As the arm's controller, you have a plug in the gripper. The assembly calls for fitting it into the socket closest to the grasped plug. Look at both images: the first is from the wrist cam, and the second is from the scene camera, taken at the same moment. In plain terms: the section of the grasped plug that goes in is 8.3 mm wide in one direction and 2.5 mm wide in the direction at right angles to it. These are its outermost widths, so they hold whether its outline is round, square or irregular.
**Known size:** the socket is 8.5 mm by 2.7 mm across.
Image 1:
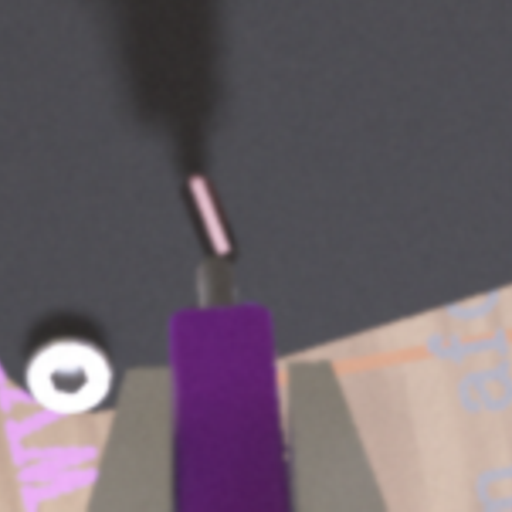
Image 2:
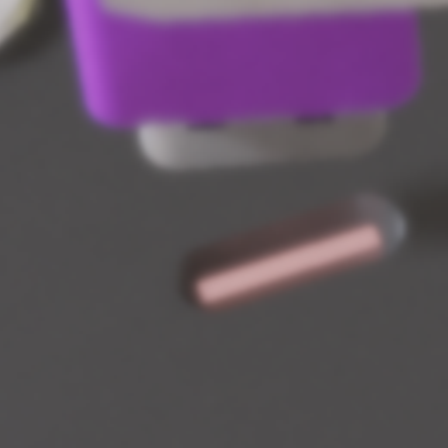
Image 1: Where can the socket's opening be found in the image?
x=210, y=222

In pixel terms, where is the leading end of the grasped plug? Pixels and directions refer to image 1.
x=216, y=302

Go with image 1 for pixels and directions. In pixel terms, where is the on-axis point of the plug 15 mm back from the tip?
x=227, y=448

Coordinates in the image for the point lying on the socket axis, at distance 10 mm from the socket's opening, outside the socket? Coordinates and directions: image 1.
x=212, y=303

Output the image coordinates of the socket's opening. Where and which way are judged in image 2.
x=289, y=252

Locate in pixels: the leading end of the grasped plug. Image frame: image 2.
x=263, y=133

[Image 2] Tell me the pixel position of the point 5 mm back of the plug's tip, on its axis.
x=255, y=61

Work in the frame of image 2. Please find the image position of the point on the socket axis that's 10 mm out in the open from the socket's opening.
x=283, y=109

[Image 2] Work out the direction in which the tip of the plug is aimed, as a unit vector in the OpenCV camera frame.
[0.06, 0.40, 0.91]

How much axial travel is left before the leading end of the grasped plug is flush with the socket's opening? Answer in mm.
8.9 mm

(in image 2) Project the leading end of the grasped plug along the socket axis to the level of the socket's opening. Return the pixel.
x=269, y=260

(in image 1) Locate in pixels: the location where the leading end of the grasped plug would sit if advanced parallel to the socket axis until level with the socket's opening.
x=214, y=230

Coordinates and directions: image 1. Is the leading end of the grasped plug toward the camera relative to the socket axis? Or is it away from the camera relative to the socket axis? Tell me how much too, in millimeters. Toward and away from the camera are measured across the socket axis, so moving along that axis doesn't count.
Away, 0.7 mm

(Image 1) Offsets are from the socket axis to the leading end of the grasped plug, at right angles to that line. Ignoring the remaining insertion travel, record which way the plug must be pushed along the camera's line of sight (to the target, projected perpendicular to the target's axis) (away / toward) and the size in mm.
Toward, 0.7 mm

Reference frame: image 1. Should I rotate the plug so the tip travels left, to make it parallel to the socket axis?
No

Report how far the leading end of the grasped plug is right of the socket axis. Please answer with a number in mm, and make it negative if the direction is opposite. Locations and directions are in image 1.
0.3

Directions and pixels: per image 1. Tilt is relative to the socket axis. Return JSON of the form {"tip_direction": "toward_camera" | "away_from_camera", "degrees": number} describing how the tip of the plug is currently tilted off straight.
{"tip_direction": "toward_camera", "degrees": 2}

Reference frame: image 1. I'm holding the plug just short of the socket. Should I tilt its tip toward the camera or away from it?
Away from the camera.

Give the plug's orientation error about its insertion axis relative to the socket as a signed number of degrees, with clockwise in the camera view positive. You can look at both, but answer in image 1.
17°
